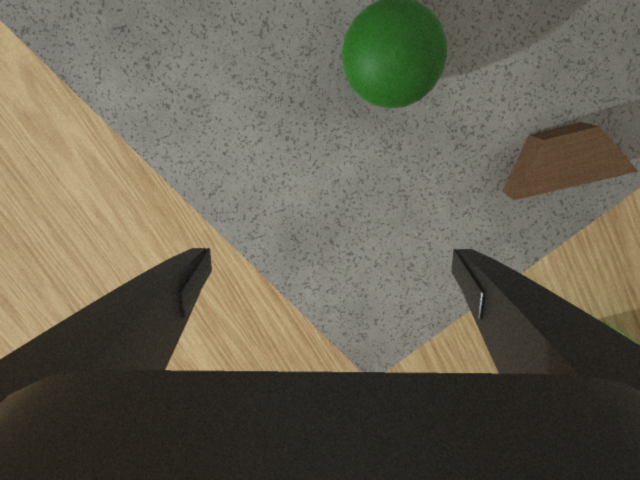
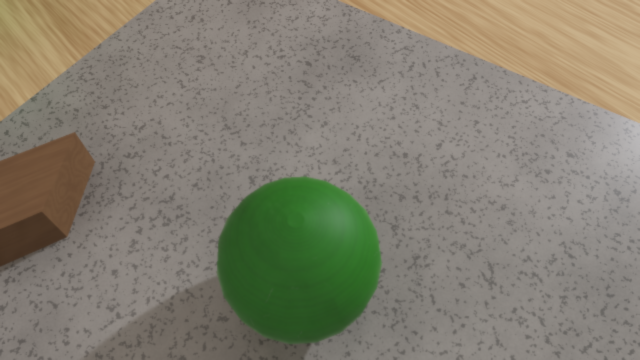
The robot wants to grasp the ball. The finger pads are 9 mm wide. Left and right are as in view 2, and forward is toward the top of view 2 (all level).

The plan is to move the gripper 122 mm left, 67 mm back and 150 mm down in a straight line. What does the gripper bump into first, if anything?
Nothing
